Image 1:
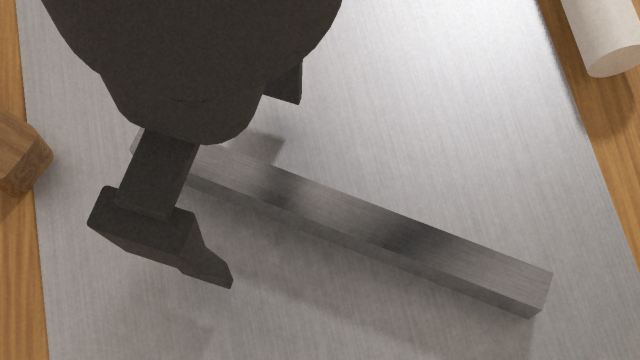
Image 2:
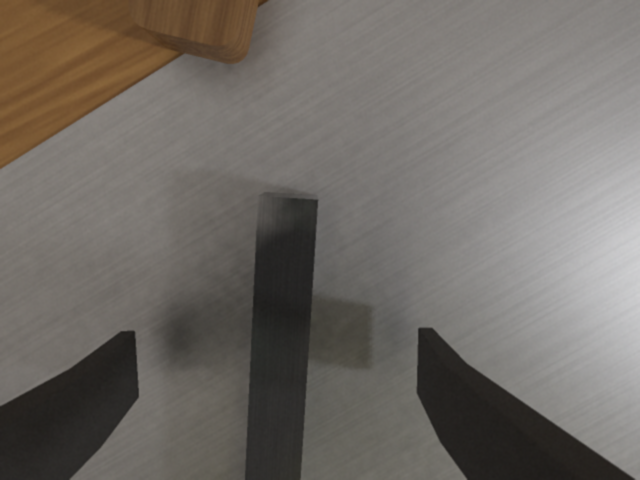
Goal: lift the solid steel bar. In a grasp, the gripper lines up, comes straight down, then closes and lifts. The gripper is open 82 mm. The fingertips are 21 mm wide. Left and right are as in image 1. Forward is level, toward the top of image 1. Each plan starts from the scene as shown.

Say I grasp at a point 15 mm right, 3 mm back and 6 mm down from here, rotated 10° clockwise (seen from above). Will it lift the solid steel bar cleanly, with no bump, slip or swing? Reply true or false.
true

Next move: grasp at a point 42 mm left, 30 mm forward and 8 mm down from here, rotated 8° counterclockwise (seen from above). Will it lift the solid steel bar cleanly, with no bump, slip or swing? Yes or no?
No

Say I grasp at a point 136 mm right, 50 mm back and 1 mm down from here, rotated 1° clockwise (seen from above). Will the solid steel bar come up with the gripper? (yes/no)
no

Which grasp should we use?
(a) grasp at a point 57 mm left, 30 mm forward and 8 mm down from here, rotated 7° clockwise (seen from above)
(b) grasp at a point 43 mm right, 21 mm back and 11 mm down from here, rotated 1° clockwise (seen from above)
(b)

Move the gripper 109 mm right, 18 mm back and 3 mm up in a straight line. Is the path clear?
Yes.
